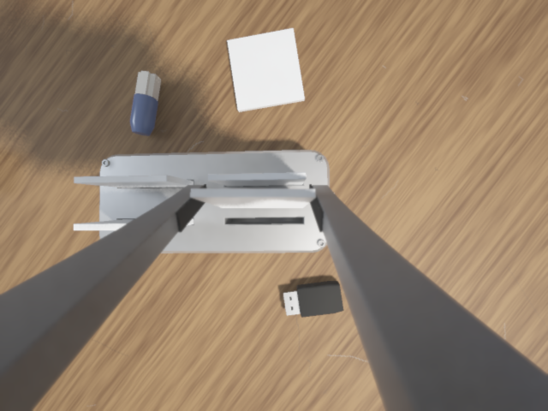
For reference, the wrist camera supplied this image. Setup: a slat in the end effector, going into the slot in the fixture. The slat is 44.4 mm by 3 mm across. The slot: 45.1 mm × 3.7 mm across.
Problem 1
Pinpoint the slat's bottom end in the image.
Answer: (262, 205)
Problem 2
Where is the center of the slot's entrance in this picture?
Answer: (263, 220)
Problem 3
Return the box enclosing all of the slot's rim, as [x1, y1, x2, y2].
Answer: [224, 217, 303, 224]
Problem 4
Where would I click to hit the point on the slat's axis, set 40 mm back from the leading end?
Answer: (255, 196)
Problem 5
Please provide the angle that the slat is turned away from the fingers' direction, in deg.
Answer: 27 deg
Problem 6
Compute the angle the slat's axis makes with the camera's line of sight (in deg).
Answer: 7 deg
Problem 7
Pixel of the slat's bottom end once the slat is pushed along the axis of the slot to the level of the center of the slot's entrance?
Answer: (263, 205)
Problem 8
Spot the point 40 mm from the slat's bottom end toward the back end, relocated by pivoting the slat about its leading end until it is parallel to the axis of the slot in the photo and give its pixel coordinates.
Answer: (250, 206)
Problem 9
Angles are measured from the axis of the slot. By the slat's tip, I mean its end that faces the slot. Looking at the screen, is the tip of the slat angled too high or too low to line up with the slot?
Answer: Too low
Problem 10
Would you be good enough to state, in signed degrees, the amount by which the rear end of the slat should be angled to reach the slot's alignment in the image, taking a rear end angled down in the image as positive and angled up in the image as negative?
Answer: +6°
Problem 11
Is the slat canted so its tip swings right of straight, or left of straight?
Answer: Left
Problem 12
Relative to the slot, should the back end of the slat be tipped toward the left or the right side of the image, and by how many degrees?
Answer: Toward the left side, 3 degrees
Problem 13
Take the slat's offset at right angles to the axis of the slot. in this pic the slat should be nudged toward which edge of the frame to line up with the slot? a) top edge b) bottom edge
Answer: b
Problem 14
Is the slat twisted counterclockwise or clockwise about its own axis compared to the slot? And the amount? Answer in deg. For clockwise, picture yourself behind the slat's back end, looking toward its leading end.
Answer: Clockwise, 1 deg
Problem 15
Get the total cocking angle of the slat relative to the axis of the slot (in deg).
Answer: 6 deg
